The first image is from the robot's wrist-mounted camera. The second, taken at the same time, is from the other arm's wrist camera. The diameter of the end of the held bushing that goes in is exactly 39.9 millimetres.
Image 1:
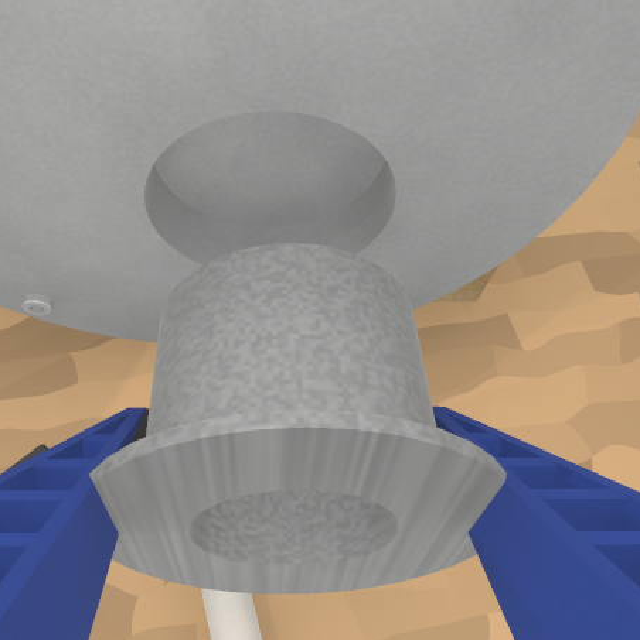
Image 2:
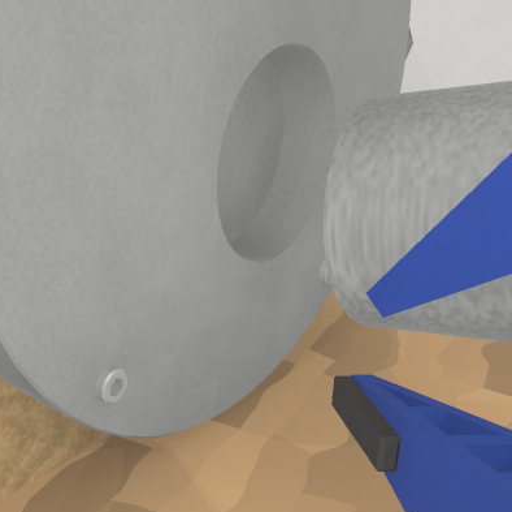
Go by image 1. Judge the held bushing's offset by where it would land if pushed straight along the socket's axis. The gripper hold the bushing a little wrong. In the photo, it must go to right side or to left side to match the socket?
Left side
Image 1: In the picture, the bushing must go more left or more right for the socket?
More left
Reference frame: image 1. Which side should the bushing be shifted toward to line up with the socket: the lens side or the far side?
the lens side
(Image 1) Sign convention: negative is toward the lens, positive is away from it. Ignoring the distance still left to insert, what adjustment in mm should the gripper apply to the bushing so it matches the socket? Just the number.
-8
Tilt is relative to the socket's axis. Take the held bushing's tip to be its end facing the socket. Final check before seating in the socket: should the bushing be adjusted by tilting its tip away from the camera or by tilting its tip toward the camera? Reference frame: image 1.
It should be adjusted by tilting its tip 11° toward the camera.
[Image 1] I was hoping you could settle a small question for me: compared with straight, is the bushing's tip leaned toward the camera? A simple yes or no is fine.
No
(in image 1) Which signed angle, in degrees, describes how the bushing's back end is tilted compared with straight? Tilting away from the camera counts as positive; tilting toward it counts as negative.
-11°
